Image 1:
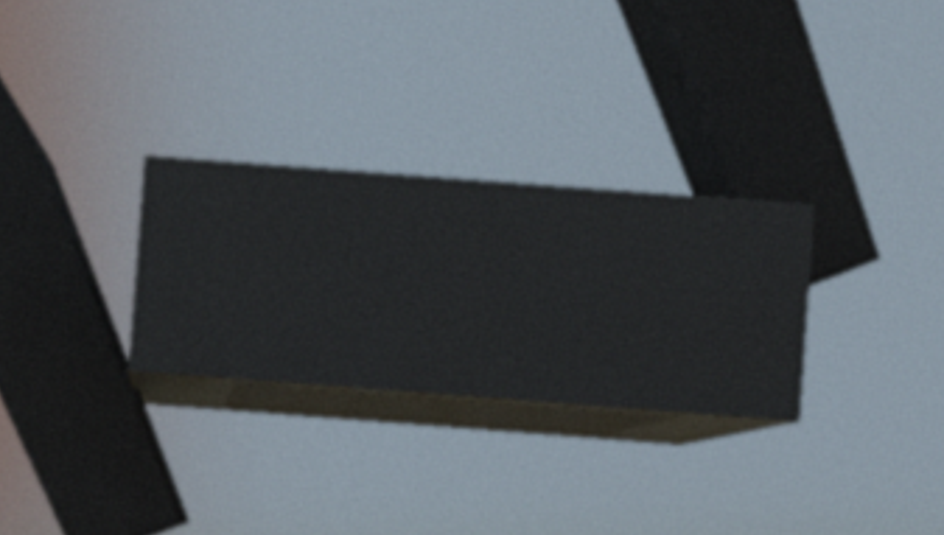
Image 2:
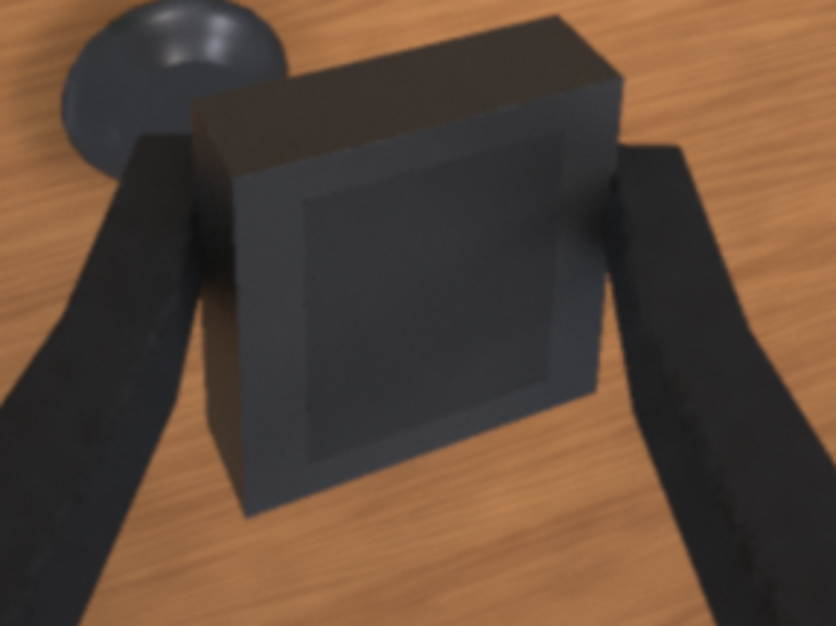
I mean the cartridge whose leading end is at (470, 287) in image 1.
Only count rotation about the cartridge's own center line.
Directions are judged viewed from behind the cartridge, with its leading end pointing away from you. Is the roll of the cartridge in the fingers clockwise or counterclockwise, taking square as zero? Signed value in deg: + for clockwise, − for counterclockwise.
-25.2

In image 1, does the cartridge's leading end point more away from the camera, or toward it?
toward
